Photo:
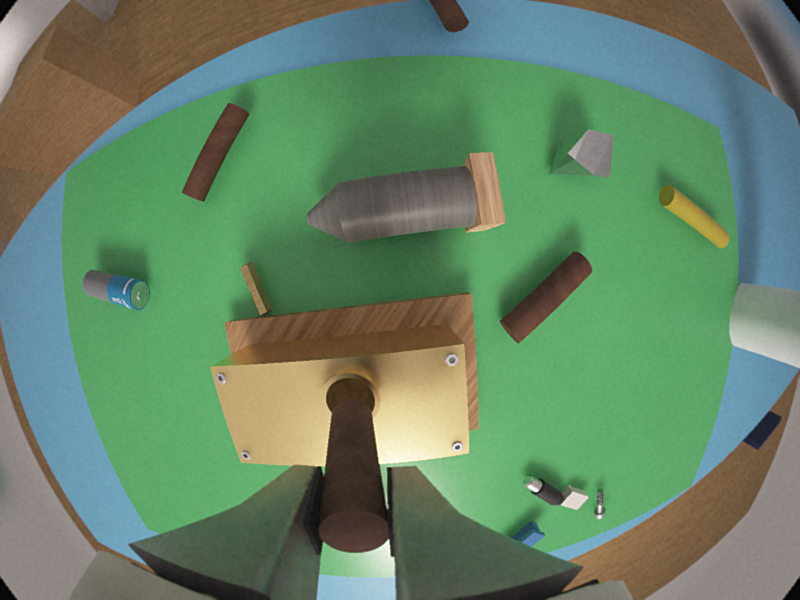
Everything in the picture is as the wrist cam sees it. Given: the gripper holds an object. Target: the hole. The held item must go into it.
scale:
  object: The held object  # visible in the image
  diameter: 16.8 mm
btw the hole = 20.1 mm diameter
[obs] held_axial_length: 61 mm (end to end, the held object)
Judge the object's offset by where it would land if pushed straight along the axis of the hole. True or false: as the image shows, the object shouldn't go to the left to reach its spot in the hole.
False
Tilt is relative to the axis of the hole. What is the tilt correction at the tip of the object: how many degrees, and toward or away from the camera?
3° toward the camera
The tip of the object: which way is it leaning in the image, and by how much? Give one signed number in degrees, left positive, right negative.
8°
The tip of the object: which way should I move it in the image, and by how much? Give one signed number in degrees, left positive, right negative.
-8°
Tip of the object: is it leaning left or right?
Left.
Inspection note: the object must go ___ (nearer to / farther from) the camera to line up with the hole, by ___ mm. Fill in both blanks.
Nearer to, 6 mm
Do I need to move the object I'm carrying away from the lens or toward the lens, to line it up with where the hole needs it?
I need to move it toward the lens.
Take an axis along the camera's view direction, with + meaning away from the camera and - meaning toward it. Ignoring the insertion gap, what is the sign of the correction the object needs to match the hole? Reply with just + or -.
-
